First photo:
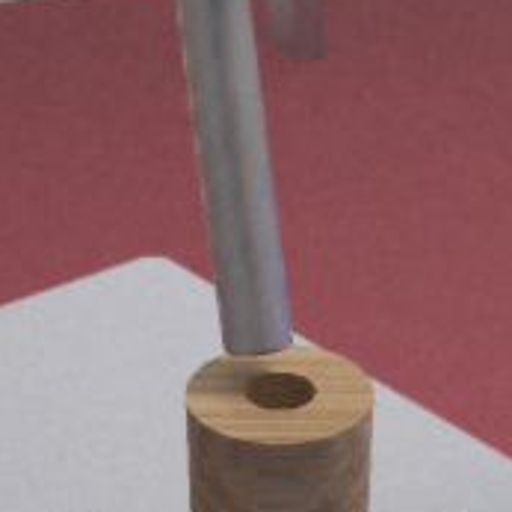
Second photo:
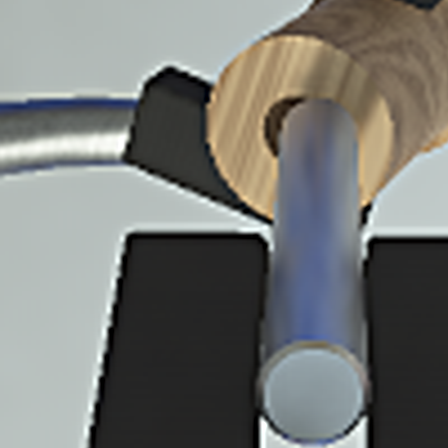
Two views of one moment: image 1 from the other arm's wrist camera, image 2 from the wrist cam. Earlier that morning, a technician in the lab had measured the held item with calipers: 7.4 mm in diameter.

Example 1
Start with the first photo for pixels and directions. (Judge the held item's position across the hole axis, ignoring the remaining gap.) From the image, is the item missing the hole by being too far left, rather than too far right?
Yes

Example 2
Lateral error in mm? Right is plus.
-2.2 mm

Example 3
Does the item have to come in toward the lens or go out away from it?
in

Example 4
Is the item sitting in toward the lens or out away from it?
out

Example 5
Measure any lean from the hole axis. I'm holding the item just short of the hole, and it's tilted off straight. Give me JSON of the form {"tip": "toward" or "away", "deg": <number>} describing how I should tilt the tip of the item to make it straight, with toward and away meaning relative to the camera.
{"tip": "away", "deg": 19}

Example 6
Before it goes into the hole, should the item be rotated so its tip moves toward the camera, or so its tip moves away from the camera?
It should be rotated so its tip moves away from the camera.

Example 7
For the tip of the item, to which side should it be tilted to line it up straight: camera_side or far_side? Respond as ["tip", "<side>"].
["tip", "far_side"]

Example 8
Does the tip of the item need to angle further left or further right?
Further left

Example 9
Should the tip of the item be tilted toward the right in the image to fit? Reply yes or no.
no

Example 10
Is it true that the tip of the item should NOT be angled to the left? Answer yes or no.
no
